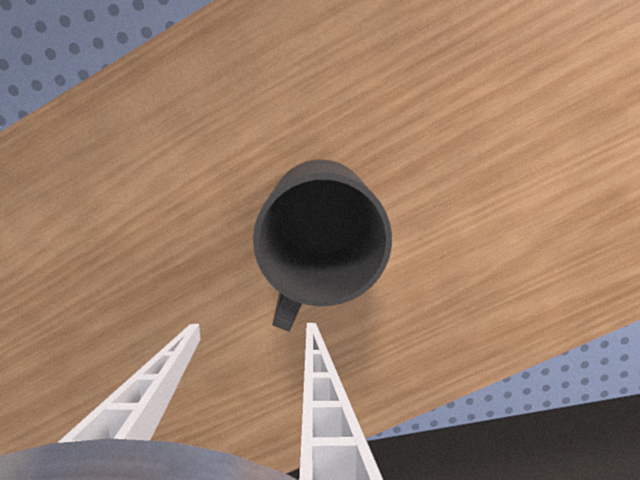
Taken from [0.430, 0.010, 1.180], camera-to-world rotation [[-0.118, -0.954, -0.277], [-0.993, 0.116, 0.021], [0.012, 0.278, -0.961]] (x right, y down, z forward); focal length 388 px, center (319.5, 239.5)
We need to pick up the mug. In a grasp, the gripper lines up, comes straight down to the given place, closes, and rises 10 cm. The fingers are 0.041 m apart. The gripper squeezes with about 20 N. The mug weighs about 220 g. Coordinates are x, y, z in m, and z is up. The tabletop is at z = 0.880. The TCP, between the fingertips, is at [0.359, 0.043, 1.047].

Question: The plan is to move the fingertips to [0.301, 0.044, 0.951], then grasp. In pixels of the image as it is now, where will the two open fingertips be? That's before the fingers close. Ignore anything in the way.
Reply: [257, 336] and [319, 335]

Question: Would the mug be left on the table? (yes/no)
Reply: yes

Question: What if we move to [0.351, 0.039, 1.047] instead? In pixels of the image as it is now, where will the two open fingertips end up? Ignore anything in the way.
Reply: [213, 350] and [319, 349]

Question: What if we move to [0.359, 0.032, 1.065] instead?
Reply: [214, 355] and [336, 353]
